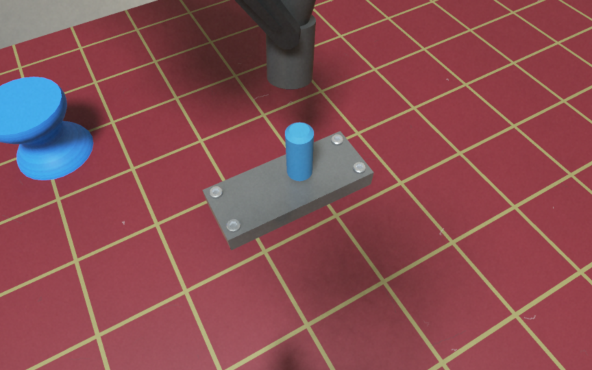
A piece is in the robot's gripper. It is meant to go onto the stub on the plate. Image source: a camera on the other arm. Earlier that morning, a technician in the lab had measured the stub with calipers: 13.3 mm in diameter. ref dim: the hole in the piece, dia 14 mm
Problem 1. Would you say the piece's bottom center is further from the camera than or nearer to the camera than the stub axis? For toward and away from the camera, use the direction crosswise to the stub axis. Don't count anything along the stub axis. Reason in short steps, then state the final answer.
Bottom at (289, 77), stub at (299, 130)
Gap along the axis ≈ 22.2 mm
Pushed straight on, it lands at (291, 116)
Its miss has a component of 14.1 px further from the camera
Scale that way ≈ 1.61 px/mm
Offset = 14.1 / 1.61 = 8.8 mm
Final answer: further
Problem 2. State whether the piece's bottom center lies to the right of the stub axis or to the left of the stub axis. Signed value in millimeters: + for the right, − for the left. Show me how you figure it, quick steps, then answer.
Bottom at (289, 77), stub at (299, 130)
Gap along the axis ≈ 22.2 mm
Pushed straight on, it lands at (291, 116)
Its miss has a component of 8.1 px to the left
Scale that way ≈ 2.18 px/mm
Offset = 8.1 / 2.18 = 3.7 mm
Final answer: -3.7
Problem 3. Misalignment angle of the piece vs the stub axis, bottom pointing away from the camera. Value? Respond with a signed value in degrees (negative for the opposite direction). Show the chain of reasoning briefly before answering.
If it were straight, the piece would be seen about 50° from end-on
It's seen about 61° from end-on
Its back end leans 61 - 50 = 11° further from the camera, so its bottom points nearer to the camera
Final answer: -11
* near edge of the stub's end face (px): (299, 137)
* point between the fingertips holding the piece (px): (299, 21)
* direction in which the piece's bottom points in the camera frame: [-0.02, 0.69, 0.73]
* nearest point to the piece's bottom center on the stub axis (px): (299, 92)
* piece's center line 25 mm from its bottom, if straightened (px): (288, 22)
